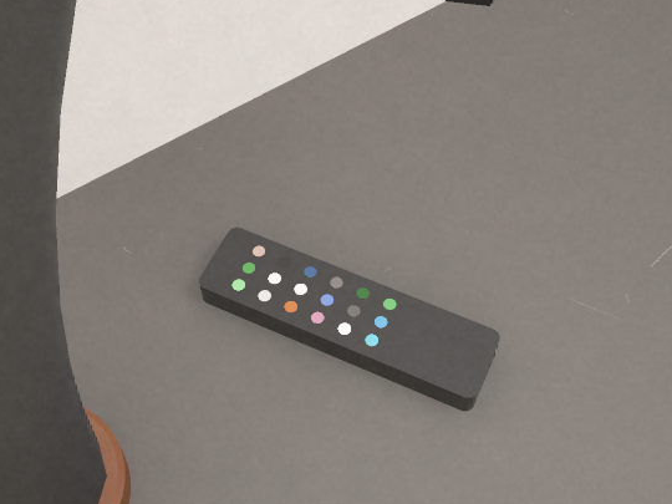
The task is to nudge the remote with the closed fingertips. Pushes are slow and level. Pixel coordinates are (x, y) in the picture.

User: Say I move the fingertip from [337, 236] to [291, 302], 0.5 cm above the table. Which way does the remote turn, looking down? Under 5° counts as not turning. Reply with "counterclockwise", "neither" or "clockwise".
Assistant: counterclockwise
